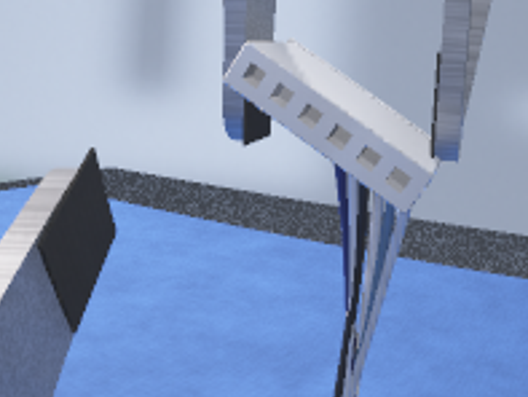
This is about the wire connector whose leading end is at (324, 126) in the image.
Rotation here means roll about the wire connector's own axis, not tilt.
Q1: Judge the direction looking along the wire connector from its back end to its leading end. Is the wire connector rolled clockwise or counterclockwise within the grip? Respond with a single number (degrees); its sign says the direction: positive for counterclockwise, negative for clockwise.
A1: 31
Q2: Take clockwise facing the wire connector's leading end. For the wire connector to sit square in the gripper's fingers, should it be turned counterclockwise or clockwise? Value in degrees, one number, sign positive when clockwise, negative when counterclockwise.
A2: -31
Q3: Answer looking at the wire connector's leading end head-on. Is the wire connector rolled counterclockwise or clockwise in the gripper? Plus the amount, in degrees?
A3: 31 degrees clockwise
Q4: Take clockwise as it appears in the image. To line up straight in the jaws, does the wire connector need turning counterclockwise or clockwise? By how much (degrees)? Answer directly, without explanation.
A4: 31 degrees counterclockwise
